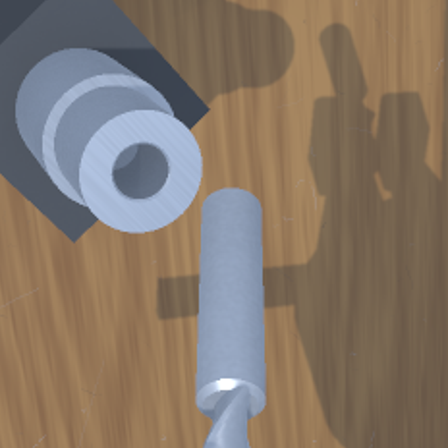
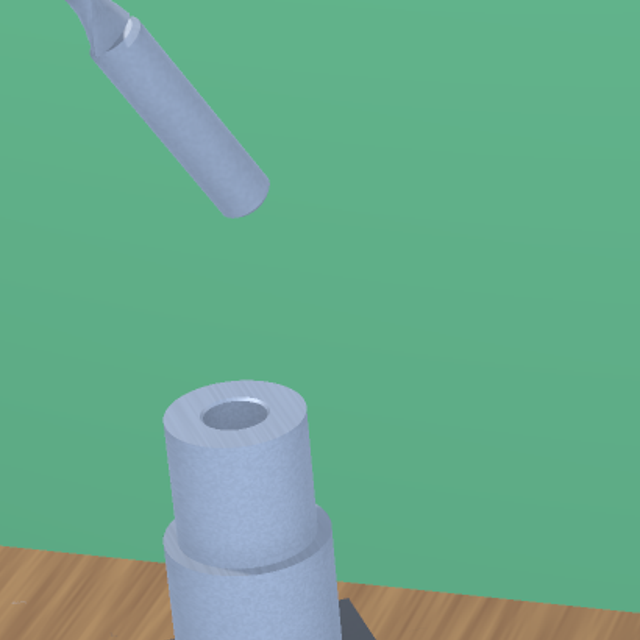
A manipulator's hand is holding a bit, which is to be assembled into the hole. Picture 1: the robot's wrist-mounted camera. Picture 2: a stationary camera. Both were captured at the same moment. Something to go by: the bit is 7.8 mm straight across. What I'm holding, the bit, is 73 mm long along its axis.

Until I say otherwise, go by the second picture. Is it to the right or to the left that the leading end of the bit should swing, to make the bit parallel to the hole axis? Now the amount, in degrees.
28° left
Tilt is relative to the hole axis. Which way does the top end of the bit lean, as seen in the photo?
Left
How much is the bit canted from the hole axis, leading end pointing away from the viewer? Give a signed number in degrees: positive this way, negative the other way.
15
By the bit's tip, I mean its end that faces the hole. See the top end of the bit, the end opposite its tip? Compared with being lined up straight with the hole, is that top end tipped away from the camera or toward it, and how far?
Toward the camera, 15 degrees.
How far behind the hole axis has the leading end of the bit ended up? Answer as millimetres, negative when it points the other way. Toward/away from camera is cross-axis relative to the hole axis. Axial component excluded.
1.6
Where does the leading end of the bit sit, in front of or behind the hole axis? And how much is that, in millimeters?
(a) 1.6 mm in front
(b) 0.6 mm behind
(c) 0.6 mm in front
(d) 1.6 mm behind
d
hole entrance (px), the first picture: (141, 172)
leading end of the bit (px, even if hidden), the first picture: (231, 206)
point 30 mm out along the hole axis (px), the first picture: (203, 232)
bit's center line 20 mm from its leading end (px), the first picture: (231, 320)
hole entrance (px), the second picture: (235, 413)
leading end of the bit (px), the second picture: (248, 199)
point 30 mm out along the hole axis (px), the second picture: (214, 216)
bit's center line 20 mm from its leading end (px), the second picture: (166, 100)
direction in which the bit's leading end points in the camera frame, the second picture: [0.50, 0.59, 0.63]
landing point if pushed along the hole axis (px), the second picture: (268, 404)
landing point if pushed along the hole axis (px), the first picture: (162, 148)
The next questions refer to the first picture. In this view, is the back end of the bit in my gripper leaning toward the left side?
Yes
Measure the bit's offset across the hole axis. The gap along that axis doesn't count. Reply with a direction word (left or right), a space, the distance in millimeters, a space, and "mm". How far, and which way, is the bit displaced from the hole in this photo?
right 3.5 mm
